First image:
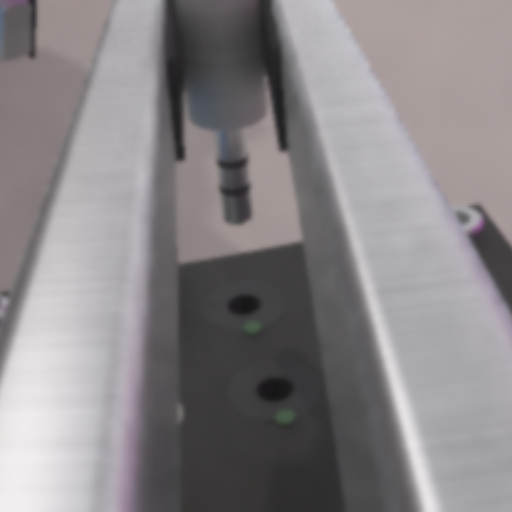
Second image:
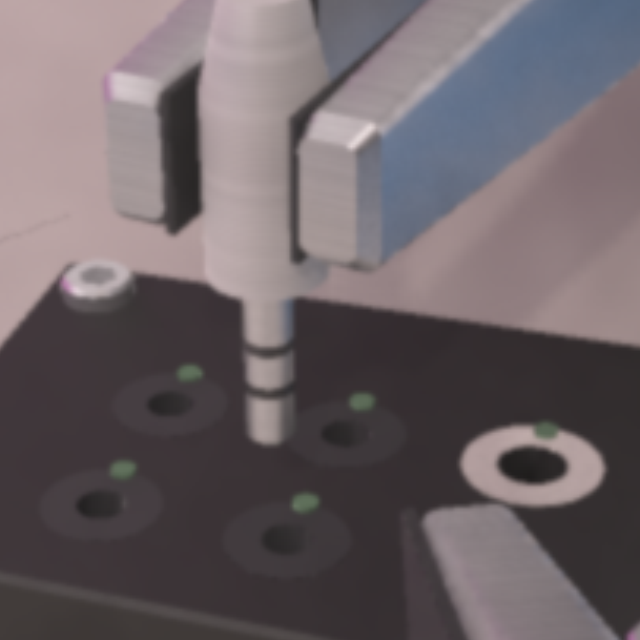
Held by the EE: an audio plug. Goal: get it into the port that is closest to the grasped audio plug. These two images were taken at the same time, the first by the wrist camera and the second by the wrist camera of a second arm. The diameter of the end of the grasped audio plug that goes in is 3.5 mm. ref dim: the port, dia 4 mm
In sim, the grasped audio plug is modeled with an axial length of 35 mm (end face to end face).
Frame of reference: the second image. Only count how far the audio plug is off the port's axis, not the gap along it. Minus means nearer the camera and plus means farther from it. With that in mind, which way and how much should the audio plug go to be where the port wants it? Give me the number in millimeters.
+1.7 mm
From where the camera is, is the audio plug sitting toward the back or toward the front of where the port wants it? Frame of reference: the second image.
front
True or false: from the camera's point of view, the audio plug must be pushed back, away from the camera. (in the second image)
True
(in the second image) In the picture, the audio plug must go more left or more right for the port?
More right
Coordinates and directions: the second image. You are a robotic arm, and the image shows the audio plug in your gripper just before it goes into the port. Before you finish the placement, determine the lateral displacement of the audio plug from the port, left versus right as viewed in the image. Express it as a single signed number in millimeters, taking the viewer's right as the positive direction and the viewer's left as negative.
-1.1 mm
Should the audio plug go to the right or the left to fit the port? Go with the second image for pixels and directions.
It should go to the right.
